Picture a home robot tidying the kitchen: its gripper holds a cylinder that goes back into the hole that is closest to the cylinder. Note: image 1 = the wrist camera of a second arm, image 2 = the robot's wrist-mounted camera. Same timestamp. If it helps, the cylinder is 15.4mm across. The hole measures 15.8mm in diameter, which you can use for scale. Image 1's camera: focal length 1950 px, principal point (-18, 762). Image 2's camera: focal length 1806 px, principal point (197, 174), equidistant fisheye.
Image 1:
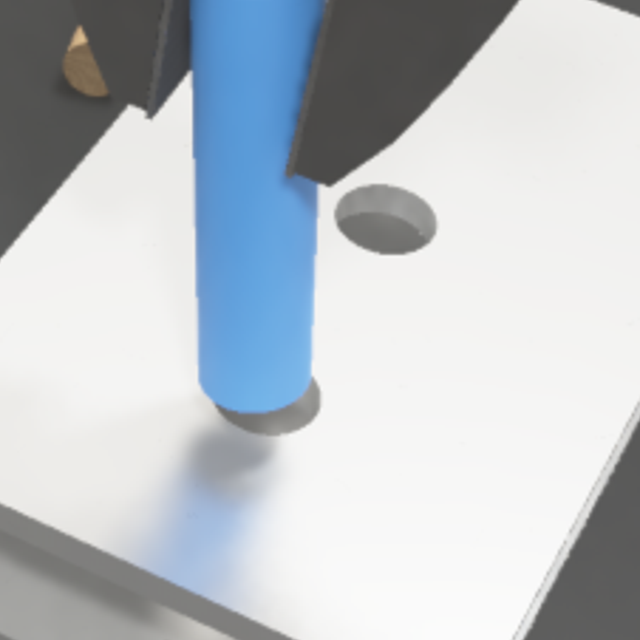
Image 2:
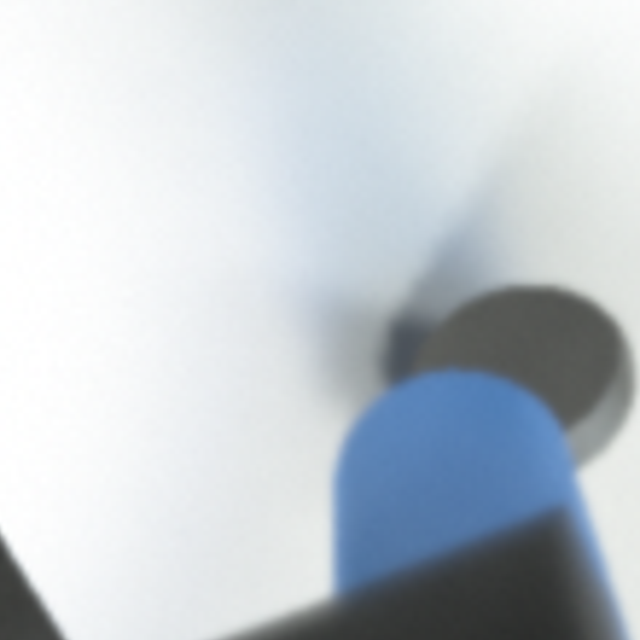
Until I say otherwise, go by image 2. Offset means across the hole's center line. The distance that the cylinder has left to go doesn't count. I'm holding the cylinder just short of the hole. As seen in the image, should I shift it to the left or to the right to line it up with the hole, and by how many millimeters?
To the right, 6.1 mm

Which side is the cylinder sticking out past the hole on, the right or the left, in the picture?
left

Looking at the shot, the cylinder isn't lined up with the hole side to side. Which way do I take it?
Right

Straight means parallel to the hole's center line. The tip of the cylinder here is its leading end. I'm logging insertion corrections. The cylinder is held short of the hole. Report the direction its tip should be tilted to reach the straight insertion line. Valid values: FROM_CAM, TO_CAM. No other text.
TO_CAM

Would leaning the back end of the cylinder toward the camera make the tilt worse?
Yes
